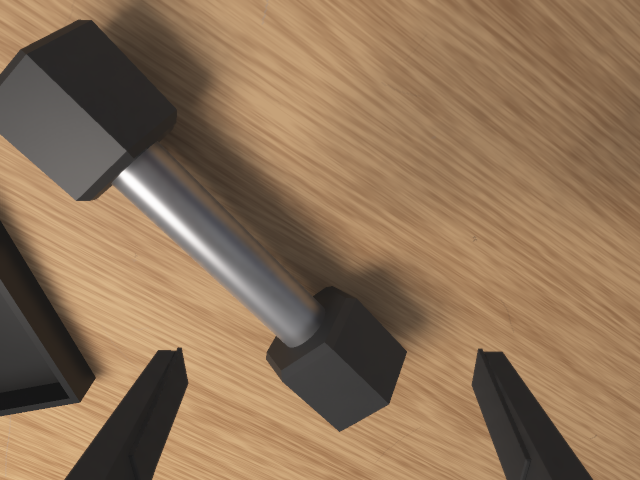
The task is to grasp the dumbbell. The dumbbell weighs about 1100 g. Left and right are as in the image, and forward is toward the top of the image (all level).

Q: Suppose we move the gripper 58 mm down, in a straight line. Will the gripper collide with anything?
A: Yes
